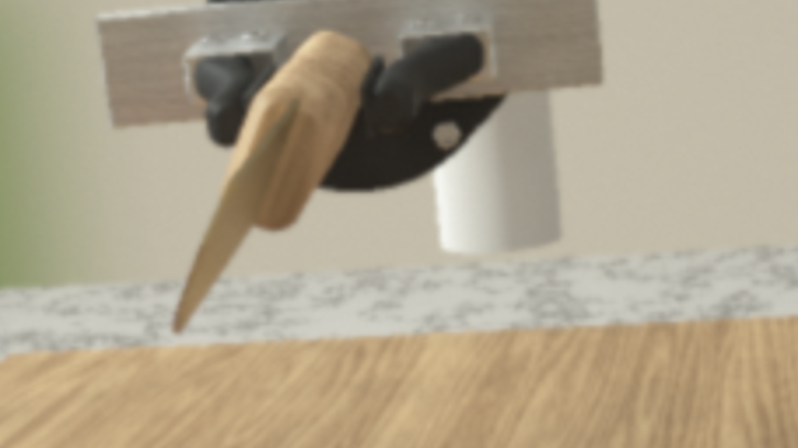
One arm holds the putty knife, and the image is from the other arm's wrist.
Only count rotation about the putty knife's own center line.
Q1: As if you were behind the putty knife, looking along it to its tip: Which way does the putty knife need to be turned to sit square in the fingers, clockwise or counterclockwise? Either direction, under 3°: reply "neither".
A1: Clockwise
